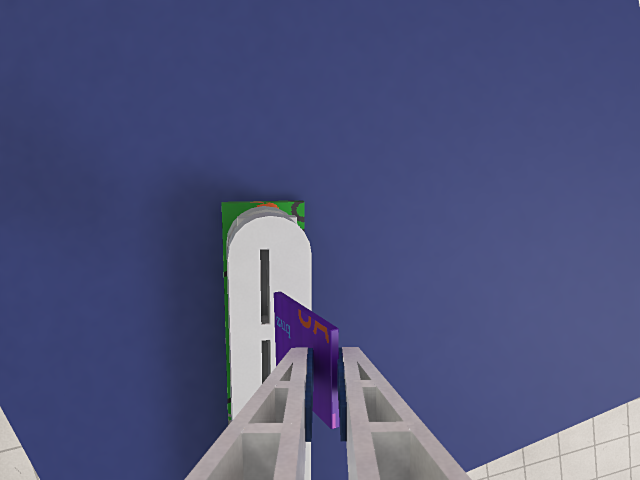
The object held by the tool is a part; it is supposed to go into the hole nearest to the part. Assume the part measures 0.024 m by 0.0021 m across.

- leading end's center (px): (278, 333)
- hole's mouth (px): (265, 287)
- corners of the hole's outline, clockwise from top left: (260, 249), (268, 249), (269, 323), (261, 324)
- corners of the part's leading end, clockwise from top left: (273, 292), (280, 291), (282, 373), (276, 375)
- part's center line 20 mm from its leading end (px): (311, 360)
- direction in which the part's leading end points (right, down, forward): [-0.47, -0.18, 0.87]
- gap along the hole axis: 26.7 mm
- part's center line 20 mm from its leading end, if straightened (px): (287, 364)
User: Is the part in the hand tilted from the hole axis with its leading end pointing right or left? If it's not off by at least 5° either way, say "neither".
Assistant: left
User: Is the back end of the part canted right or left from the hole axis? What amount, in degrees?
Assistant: 16° right
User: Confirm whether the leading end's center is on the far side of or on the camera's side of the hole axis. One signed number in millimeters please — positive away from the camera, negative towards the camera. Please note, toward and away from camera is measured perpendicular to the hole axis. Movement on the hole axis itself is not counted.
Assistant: 5.4
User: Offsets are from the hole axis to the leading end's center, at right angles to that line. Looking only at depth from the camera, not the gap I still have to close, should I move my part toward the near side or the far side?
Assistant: Toward the near side.
